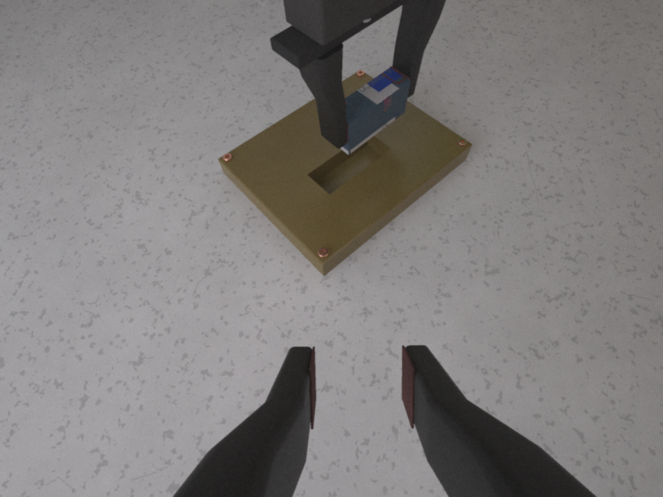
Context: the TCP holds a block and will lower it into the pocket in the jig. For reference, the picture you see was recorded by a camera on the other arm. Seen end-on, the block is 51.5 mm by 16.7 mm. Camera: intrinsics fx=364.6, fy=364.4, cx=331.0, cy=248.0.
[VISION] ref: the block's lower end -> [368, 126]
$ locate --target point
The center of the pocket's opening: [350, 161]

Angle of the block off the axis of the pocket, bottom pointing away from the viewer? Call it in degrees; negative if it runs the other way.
1
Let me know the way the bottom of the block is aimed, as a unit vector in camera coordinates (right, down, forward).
[0.04, 0.45, 0.89]
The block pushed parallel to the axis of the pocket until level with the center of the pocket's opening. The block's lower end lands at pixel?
[366, 149]
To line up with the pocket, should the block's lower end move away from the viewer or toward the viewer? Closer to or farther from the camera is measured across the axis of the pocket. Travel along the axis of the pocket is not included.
Toward
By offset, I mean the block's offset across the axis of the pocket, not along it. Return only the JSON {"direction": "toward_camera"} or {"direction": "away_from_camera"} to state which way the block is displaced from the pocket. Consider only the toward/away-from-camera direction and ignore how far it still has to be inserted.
{"direction": "away_from_camera"}
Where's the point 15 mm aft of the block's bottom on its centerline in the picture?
[369, 108]
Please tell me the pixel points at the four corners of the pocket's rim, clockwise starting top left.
[307, 174], [368, 131], [391, 148], [329, 194]
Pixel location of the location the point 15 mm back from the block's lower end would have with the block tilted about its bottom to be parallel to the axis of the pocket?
[369, 107]
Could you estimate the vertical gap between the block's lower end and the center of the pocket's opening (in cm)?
2.07
